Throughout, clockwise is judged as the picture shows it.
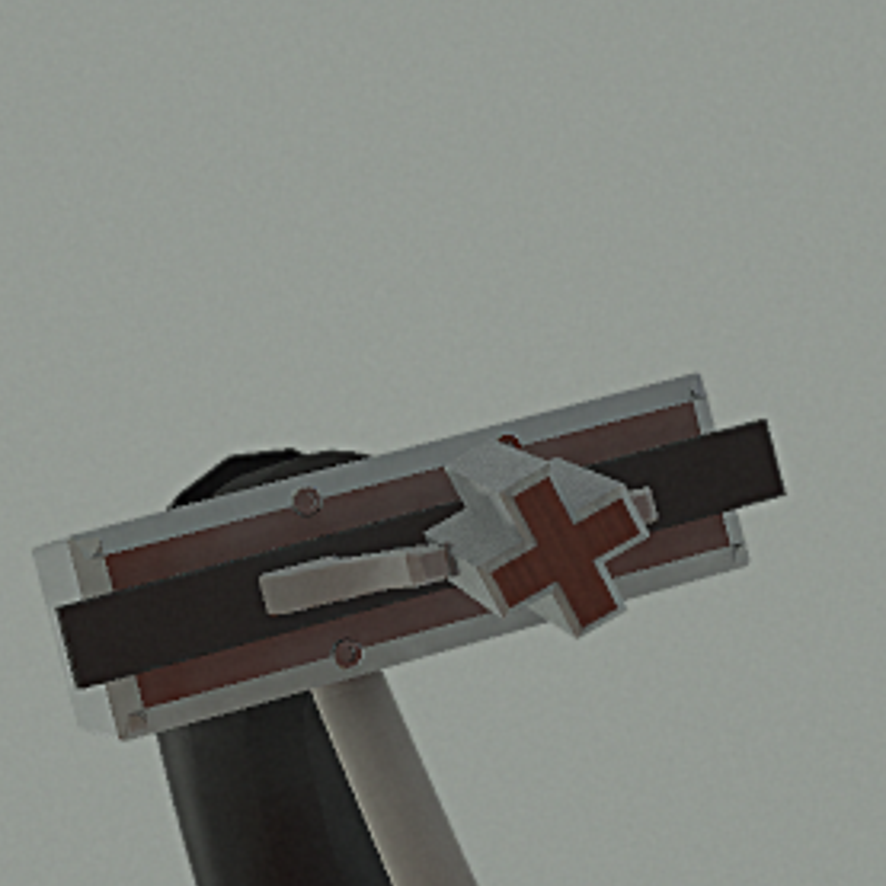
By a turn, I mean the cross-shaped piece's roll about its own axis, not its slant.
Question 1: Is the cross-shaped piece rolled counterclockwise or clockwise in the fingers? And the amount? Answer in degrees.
counterclockwise, 16°

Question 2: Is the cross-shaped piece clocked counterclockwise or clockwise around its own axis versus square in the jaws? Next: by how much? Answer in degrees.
counterclockwise, 16°
